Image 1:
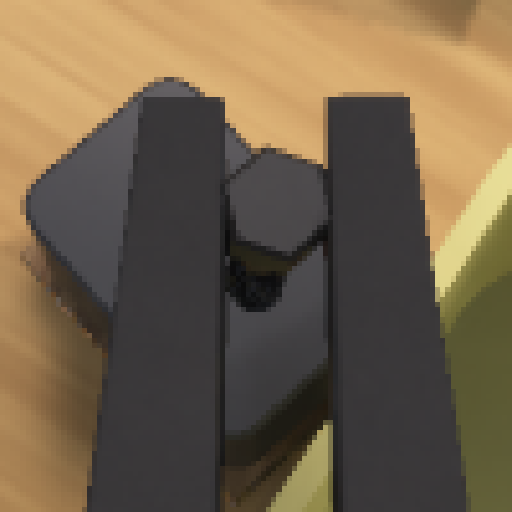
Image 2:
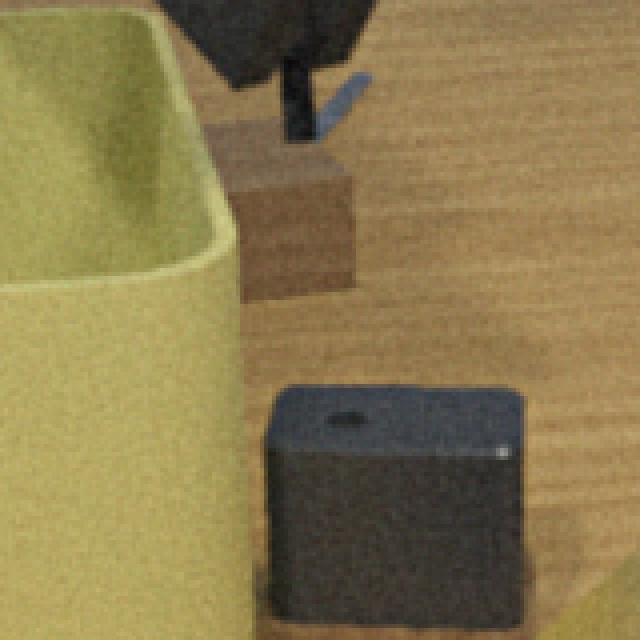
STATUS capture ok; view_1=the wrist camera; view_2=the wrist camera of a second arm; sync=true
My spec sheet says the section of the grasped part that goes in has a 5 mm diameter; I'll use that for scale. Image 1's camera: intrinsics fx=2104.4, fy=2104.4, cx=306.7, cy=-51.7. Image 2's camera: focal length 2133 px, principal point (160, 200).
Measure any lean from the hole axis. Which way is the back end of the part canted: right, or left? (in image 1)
It's canted right.

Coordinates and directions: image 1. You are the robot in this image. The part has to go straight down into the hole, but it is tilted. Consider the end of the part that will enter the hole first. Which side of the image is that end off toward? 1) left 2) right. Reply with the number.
1

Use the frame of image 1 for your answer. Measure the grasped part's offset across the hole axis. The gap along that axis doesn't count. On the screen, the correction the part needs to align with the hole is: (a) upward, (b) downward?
(a) upward
